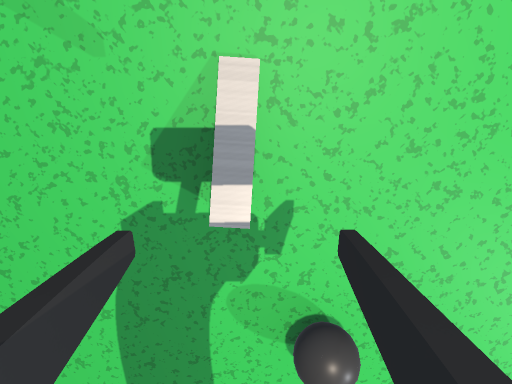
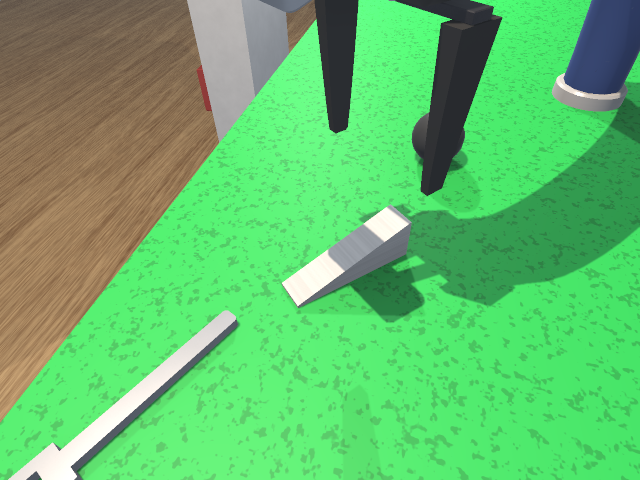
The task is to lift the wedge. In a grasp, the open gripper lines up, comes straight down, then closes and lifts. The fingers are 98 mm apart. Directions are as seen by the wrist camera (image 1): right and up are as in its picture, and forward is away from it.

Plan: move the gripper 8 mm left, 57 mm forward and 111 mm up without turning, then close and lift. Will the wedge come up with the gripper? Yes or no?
No

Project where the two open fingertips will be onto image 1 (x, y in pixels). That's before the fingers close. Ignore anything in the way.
(157, 63) and (302, 62)

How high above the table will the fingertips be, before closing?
10 mm
